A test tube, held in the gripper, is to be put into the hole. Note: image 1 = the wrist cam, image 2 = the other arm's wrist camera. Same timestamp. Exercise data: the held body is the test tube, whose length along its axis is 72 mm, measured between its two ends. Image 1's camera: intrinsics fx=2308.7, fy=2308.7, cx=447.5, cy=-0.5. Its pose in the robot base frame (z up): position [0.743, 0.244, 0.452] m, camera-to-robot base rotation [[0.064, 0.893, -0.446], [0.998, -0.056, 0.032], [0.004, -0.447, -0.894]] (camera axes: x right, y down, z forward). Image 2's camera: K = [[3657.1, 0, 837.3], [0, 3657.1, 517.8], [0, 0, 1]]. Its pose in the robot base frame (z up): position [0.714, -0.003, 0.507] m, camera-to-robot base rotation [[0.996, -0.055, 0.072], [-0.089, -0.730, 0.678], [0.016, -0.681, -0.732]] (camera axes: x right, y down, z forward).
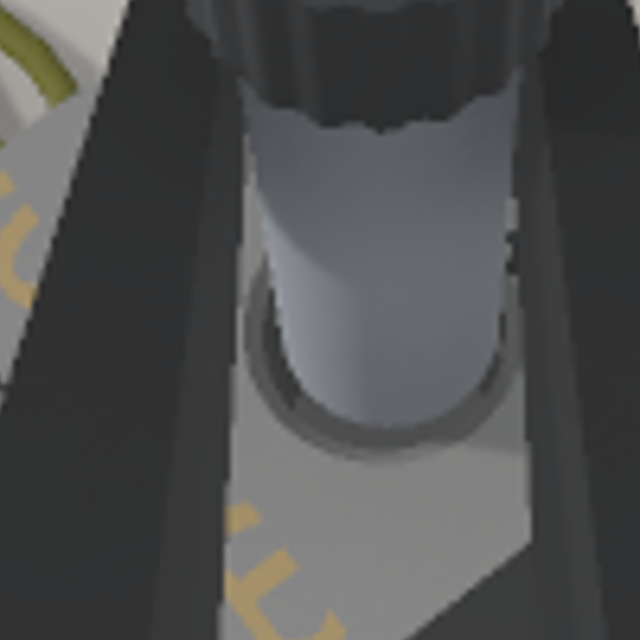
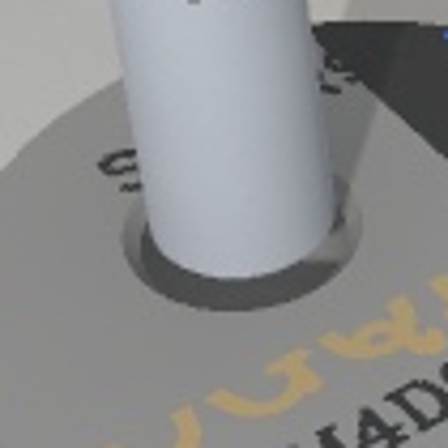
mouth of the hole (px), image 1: (383, 325)
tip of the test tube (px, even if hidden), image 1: (390, 325)
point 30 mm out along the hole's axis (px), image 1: (373, 176)
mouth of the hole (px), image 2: (242, 228)
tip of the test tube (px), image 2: (243, 222)
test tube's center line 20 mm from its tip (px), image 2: (216, 49)
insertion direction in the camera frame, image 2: [-0.02, 0.68, 0.73]
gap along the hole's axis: 0.3 mm
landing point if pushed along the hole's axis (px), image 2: (244, 224)
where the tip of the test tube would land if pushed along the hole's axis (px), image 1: (390, 326)
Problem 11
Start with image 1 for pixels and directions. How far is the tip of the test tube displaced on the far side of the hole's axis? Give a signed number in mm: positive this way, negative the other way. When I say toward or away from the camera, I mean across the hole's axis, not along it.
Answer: -0.1
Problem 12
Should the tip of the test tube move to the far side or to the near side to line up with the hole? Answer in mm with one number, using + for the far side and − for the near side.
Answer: 0.1
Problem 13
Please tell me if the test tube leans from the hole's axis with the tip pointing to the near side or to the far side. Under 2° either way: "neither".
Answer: neither
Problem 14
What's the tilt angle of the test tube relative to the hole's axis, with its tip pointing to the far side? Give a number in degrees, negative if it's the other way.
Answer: -1
